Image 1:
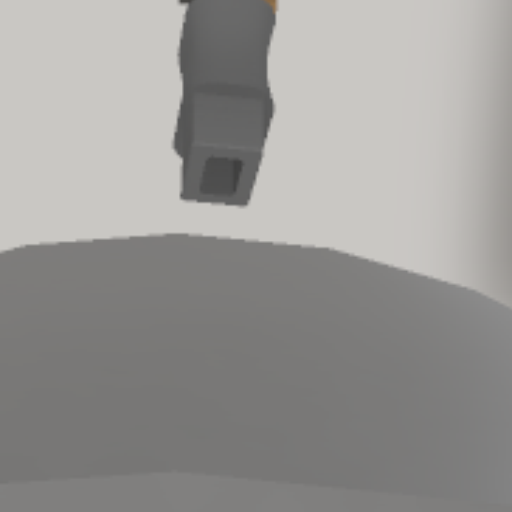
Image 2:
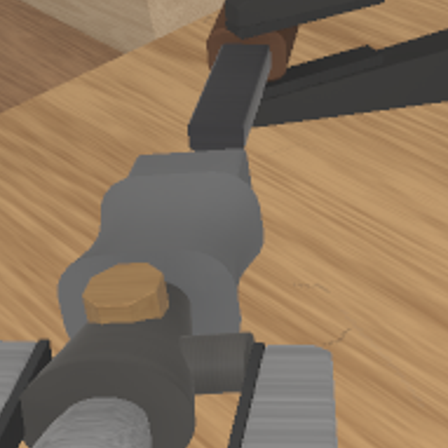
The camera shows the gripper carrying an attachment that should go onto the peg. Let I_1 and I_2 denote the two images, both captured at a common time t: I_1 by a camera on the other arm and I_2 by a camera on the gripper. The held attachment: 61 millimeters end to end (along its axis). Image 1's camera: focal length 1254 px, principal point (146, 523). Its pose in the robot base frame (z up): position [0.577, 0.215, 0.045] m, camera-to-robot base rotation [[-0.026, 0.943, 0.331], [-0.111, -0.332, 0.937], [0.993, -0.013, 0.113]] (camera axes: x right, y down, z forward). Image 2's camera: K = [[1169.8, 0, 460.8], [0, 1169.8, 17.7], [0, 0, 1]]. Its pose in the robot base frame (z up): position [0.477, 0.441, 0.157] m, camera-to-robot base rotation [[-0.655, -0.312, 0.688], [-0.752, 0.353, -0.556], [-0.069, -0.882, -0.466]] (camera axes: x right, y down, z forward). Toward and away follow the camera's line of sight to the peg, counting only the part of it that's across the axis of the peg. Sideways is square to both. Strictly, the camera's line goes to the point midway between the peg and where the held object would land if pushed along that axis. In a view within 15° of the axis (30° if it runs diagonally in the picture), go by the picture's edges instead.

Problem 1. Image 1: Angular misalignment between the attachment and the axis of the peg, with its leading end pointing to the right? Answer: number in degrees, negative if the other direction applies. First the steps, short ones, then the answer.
Leading end at (220, 176)
30 mm back along its center line: (226, 8)
If it were straight, that would be at (217, 9)
The difference has a component of 9.4 px to the right
At about 6.76 px/mm, that's 9.4 / 6.76 = 1.4 mm
Its tail end leans asin(1.4 / 30) = 3° that way, so its leading end points to the left
Final answer: -3
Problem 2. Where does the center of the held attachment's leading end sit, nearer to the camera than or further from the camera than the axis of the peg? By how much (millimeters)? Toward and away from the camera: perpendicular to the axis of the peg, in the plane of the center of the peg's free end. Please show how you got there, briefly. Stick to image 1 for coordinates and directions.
Image 1: leading end at (220, 176), peg at (172, 331)
Image 2: leading end at (197, 186), peg at (216, 137)
Let g be the gap along the axis, d the offset away from image 1's camera, and s the offset to the right in image 1
s ≈ 6.8 mm
In image 1 it looks 21.2 mm out along the axis: 0.86 g - 0.5 d + 0.01 s = 21.2
In image 2 it looks 0.0 mm across the axis (right is positive): -0.95 d - 0.31 s = 0.0
Solving: g = 23.3 mm, d = -2.2 mm
Final answer: 2.2 mm nearer
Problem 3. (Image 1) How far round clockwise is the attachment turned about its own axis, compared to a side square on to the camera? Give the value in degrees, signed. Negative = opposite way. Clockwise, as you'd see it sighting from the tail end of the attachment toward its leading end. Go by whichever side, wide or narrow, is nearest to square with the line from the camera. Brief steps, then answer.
Across its leading end, its midline runs from (185, 173) to (255, 180)
Square to the camera, that would run from (185, 176) to (256, 177)
So it's rolled about 8° anticlockwise
Final answer: -8
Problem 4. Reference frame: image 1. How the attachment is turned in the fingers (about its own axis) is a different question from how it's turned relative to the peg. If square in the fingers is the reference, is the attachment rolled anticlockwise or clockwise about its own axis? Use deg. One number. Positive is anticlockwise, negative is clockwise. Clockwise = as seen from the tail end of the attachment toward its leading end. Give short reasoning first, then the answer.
Across its leading end, its midline runs from (185, 173) to (255, 180)
Square in the fingers, that would run from (185, 175) to (256, 178)
So it's rolled about 5° anticlockwise
Final answer: +5
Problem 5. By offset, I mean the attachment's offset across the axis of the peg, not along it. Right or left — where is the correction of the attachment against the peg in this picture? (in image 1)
Left
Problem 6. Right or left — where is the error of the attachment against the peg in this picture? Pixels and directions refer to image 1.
Right
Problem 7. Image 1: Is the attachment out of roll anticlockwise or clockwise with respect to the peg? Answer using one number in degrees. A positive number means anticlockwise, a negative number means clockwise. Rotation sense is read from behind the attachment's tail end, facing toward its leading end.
+5
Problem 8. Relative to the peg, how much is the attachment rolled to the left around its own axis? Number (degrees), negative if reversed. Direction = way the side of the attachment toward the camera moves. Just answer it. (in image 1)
-5
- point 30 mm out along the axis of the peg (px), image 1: (172, 148)
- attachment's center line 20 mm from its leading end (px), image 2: (159, 283)
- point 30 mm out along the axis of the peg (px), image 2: (167, 266)
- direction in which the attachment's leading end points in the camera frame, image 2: [-0.01, -0.37, 0.93]
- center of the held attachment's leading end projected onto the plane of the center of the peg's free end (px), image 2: (231, 95)
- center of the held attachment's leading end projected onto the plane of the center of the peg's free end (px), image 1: (223, 321)
